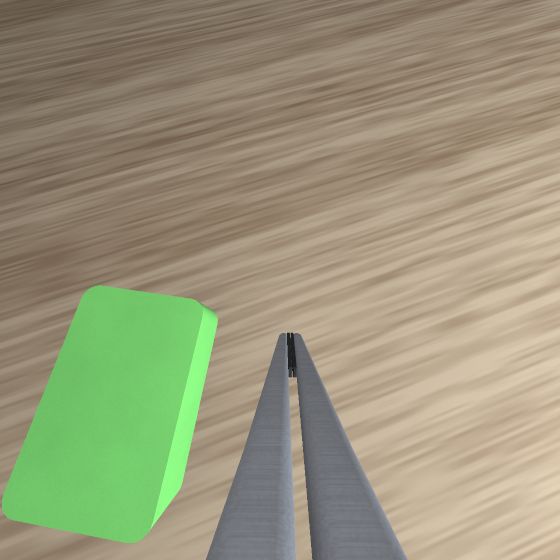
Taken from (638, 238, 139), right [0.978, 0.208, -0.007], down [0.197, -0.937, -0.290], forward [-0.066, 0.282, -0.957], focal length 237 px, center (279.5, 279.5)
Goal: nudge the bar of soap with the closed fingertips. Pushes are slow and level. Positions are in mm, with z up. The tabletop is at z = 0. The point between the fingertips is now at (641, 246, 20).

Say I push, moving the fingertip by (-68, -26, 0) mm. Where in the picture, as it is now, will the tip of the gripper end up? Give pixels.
(140, 360)

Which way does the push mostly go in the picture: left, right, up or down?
left

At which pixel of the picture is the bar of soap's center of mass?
(131, 391)

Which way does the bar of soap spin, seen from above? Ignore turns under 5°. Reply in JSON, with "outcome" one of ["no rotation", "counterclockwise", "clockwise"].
{"outcome": "counterclockwise"}
